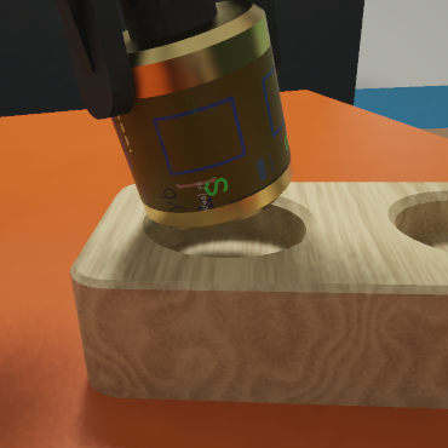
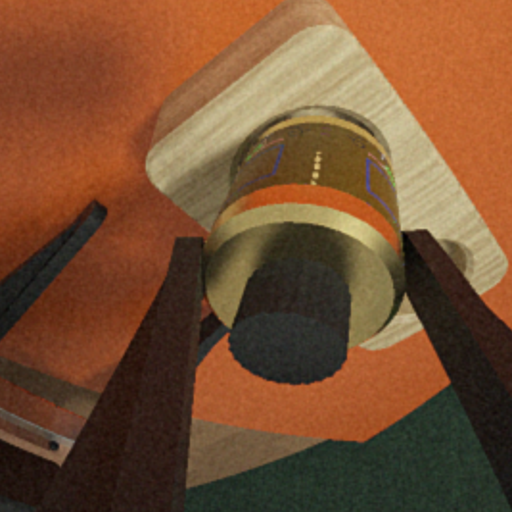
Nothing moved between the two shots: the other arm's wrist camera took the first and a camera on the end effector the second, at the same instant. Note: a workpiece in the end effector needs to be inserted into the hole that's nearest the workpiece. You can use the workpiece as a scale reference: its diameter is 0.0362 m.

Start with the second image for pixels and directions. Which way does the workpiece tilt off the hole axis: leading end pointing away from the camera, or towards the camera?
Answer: Away
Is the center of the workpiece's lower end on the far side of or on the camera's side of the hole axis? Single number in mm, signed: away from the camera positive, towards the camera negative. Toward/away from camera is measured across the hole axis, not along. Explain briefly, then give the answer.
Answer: The second image: leading end at [317, 183], hole at [312, 179]
The first image: leading end at [219, 193], hole at [228, 219]
Let g be the gap along the axis, d the offset away from the second image's camera, and s the offset to the right in the second image
s ≈ 1.0 mm
In the second image it looks 1.2 mm out along the axis: 0.61 g + 0.79 d - 0.01 s = 1.2
In the first image it looks 6.2 mm out along the axis: 0.92 g - 0.17 d + 0.34 s = 6.2
Solving: g = 5.8 mm, d = -3.0 mm
=> -3.0
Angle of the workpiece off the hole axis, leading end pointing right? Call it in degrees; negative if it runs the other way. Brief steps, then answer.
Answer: Leading end at [317, 183]
30 mm back along its center line: [303, 267]
If it were straight, that would be at [340, 278]
The difference has a component of 33.7 px left
At about 5.48 px/mm, that's 33.7 / 5.48 = 6.1 mm
Its tail end leans asin(6.1 / 30) = 12° that way, so its leading end points right
=> 12
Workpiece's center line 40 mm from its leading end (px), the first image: [170, 15]
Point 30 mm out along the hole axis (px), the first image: [227, 88]
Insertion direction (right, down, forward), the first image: [0.02, 0.87, 0.49]
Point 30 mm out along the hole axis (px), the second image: [332, 267]
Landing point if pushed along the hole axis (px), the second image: [314, 169]
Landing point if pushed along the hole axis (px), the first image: [219, 215]
